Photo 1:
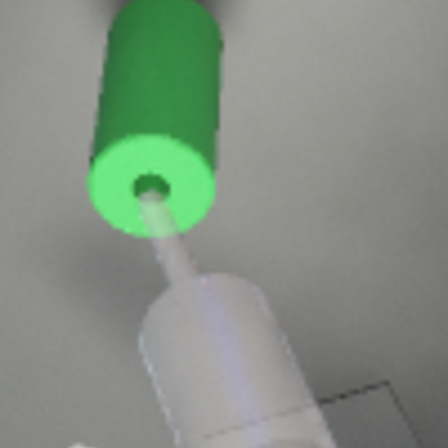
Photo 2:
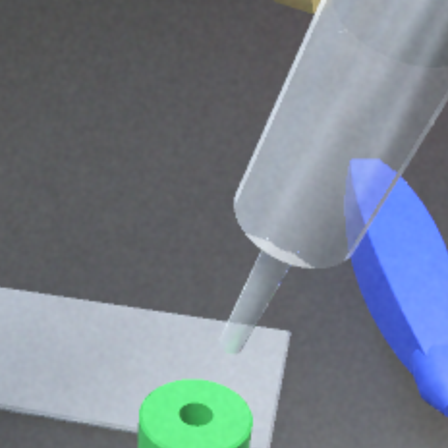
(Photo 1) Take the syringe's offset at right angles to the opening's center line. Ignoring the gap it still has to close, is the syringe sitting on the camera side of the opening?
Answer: Yes
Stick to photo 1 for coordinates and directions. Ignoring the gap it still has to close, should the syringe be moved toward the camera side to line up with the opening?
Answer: No
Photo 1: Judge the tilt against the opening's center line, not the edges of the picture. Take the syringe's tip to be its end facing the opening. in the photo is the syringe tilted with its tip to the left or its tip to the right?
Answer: left
